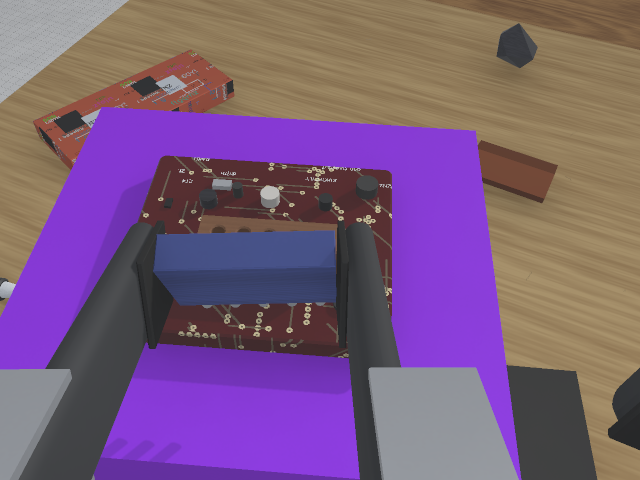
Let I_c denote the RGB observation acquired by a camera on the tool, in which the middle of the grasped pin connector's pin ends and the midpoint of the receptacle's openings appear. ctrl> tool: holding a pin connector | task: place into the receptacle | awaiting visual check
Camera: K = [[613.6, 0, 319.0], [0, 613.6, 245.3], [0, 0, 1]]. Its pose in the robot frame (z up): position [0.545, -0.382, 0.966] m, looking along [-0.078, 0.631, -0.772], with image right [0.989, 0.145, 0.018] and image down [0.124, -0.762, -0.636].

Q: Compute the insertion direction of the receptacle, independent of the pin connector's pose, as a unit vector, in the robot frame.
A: [0.00, 0.00, -1.00]
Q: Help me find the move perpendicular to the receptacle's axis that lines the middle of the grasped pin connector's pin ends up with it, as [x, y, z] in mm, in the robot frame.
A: [-4.0, 26.1, 0.0]
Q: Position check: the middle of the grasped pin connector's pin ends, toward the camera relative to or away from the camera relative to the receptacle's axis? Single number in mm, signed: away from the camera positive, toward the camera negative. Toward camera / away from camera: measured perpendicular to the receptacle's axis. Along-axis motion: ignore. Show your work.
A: Lower end at (263,301), receptacle at (268,234)
Gap along the axis ≈ 1.4 mm
Pushed straight in, it lands at (264,304)
Its miss has a component of 69.7 px toward the camera
Scale that way ≈ 2.66 px/mm
Offset = 69.7 / 2.66 = 26.2 mm
=> -26.2
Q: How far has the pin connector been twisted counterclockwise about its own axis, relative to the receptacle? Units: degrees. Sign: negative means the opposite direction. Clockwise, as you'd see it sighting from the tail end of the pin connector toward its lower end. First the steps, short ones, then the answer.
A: Across its lower end, its midline runs from (202,303) to (325,300)
Matched to the receptacle, that would run from (202,297) to (325,305)
So it's rolled about 5° counterclockwise
=> 5
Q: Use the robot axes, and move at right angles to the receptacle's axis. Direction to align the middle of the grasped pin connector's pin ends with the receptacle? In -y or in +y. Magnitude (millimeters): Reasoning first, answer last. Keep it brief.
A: Move right ≈ 3.0 mm, along [0.97, 0.26, 0.00]
Move away from the camera ≈ 26.2 mm, along [-0.26, 0.97, 0.00]
y: 3.0 × 0.26 + 26.2 × 0.97 = 26.2 mm
=> 26.2 mm +y
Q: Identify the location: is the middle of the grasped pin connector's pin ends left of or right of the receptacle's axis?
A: Left
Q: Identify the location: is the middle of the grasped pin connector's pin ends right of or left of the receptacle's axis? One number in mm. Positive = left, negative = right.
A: 3.0
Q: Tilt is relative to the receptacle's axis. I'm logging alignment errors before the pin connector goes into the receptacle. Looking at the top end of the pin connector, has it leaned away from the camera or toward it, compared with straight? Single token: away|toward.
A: toward
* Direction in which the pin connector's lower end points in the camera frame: [0.03, 0.39, 0.92]
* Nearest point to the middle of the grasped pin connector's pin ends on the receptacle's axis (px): (268,231)
